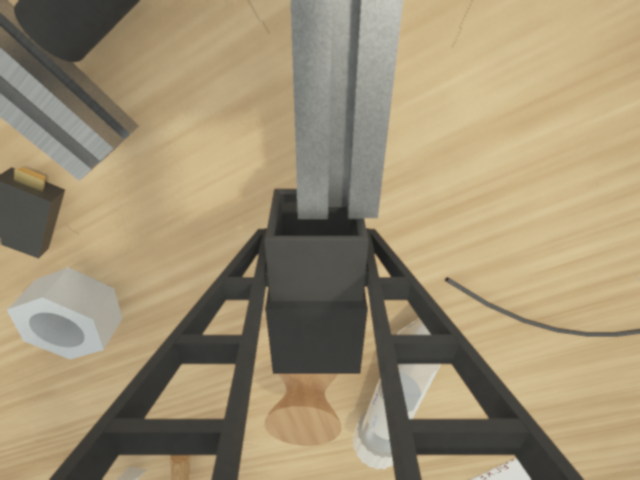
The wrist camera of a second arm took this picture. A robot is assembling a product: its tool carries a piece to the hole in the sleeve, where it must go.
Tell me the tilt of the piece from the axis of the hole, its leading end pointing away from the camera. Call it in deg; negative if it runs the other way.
0
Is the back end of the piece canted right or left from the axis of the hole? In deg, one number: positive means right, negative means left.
0
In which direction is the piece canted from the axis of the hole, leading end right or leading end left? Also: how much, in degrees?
0°
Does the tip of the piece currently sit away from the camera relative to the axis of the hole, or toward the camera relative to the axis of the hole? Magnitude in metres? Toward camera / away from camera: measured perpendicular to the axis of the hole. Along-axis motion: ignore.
Away, 0.0038 m
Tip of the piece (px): [335, 198]
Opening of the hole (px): [316, 211]
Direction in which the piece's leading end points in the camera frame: [0.00, 0.80, 0.60]
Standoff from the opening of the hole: 0.0018 m
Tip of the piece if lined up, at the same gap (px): [316, 205]
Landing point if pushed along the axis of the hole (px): [335, 203]
